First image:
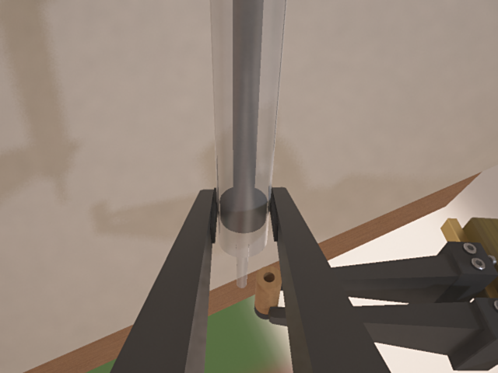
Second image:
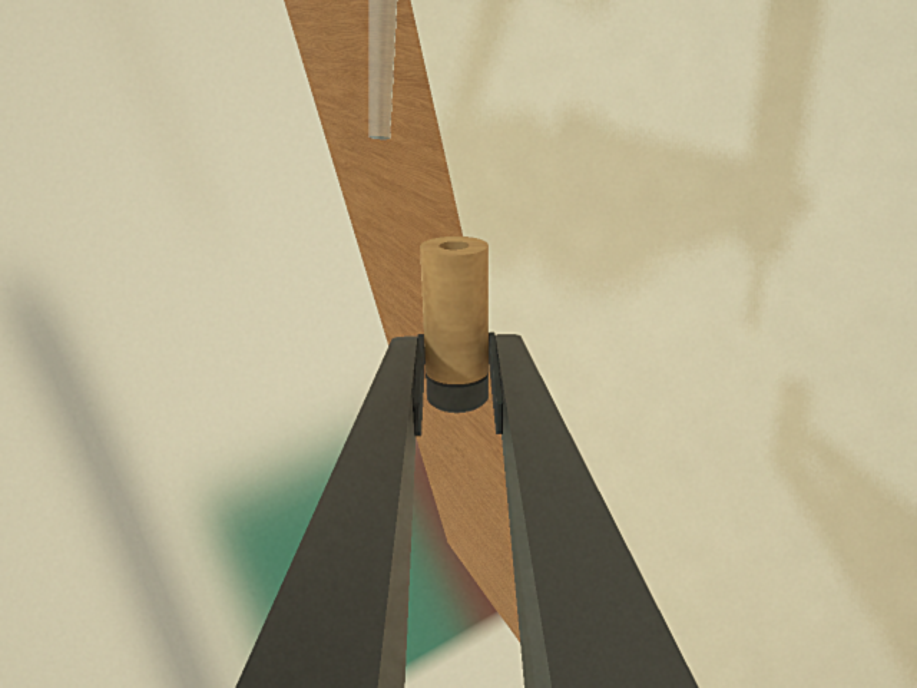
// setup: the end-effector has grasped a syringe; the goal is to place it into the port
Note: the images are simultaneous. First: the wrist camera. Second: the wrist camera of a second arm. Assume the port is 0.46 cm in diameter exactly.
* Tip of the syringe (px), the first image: [241, 284]
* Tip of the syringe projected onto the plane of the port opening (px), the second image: [385, 228]
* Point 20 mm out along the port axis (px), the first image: [272, 246]
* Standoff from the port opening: 14 mm
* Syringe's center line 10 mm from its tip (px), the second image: [381, 68]
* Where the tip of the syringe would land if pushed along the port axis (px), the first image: [241, 304]
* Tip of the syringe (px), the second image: [379, 137]
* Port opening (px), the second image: [454, 245]
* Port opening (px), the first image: [269, 277]
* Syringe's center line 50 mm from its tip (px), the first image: [244, 165]
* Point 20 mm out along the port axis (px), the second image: [450, 103]

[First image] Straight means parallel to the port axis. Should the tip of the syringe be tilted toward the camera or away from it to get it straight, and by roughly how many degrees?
Away from the camera, 5°

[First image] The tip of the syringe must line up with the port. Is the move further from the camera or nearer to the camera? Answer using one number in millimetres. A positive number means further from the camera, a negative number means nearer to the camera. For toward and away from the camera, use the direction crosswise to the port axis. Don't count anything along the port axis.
12

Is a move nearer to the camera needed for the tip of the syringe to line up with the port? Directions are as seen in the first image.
No

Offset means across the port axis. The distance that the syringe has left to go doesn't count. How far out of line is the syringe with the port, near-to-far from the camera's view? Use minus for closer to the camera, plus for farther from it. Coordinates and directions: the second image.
+12 mm
